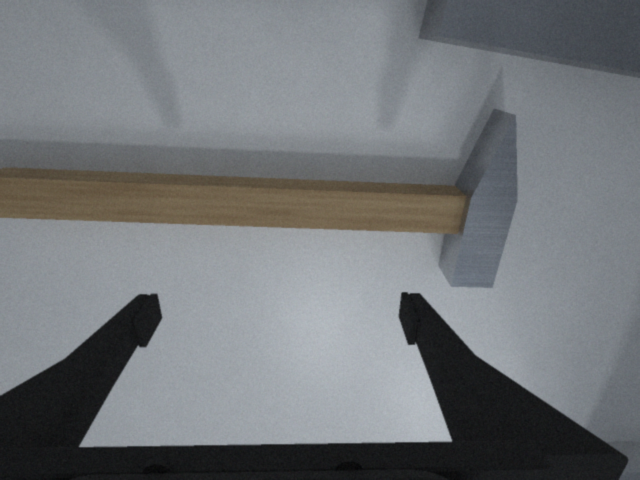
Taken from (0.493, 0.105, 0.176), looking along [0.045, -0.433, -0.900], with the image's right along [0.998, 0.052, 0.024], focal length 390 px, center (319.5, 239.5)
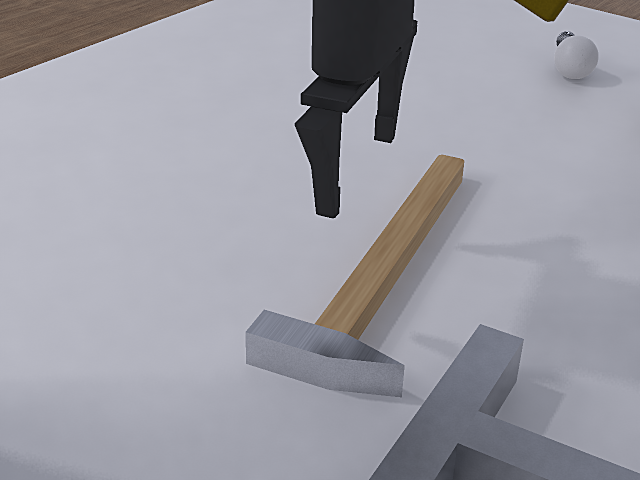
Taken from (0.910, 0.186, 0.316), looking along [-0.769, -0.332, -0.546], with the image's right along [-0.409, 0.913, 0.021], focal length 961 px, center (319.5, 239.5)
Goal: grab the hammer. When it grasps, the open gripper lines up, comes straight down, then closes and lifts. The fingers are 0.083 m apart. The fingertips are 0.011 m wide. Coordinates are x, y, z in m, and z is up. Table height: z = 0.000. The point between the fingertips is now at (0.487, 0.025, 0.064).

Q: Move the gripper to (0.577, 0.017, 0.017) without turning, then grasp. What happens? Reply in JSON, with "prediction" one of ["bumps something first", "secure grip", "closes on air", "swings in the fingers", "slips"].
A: {"prediction": "secure grip"}

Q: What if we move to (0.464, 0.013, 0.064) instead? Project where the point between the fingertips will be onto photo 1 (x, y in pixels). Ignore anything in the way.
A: (216, 330)

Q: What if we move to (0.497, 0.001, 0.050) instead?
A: (307, 334)

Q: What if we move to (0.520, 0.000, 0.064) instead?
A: (368, 360)

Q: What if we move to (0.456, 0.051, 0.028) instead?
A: (210, 196)

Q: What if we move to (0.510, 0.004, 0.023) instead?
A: (336, 291)

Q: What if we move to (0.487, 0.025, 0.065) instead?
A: (280, 307)

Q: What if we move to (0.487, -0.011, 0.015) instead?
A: (286, 307)

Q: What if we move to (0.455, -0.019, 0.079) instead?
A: (189, 427)
